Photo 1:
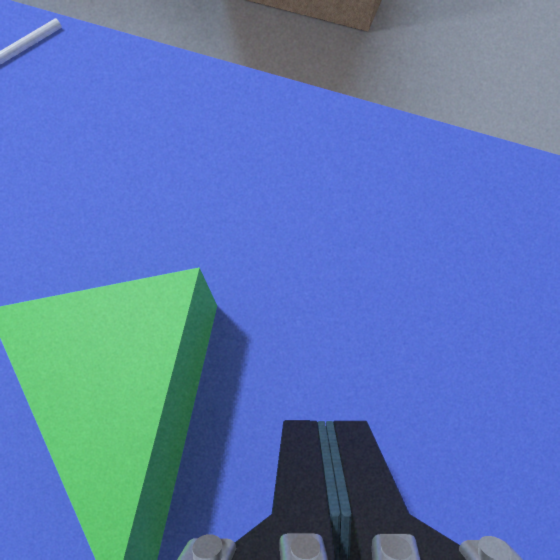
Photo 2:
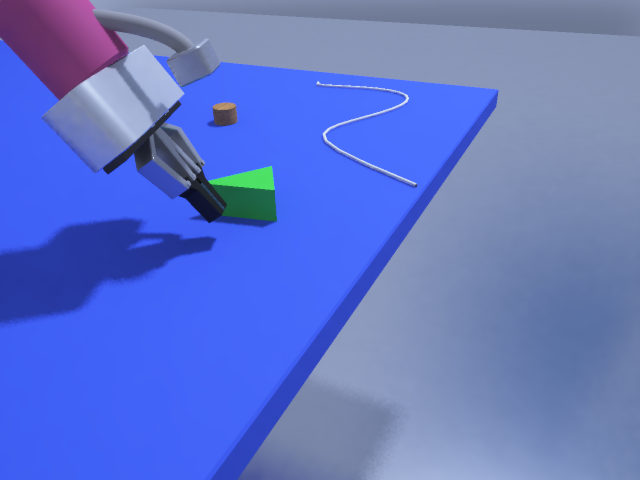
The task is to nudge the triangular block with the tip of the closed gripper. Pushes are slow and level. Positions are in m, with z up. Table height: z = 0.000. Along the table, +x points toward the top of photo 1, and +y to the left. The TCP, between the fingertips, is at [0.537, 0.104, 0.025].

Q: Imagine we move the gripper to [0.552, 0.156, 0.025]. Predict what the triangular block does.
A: It slides along with almost no turn.
